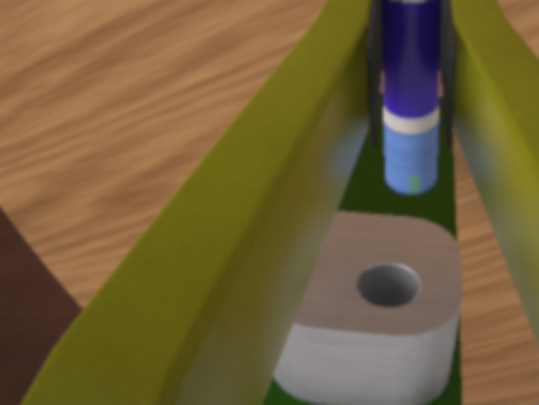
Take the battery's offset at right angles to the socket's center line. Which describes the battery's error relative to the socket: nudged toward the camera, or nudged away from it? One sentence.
It's nudged away from the camera.
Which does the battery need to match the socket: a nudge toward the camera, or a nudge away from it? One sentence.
It needs a nudge toward the camera.
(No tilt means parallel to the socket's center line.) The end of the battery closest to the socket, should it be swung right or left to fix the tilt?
It should be swung left.
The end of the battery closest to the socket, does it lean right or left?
It leans right.
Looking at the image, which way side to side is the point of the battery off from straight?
Right
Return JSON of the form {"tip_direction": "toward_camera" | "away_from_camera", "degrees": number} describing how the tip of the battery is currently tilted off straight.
{"tip_direction": "away_from_camera", "degrees": 7}
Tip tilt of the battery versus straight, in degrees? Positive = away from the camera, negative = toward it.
+7°
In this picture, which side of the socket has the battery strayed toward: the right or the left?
It has strayed toward the right.
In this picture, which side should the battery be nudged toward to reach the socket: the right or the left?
It should be nudged toward the left.
